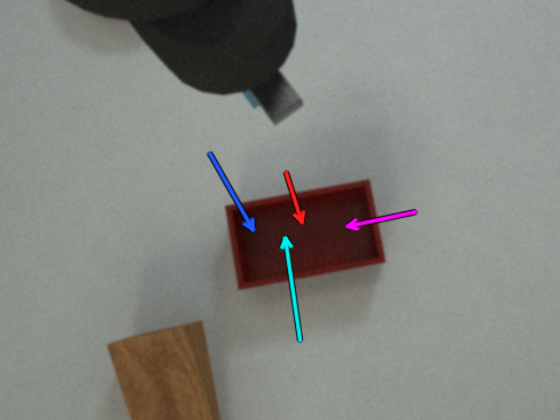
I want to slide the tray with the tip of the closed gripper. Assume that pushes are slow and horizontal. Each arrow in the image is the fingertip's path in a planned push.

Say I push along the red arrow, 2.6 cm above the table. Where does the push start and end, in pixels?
From (286, 172) to (301, 222)

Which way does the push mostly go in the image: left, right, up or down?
down

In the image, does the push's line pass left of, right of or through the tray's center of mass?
Through it

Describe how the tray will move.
It slides along with almost no turn.
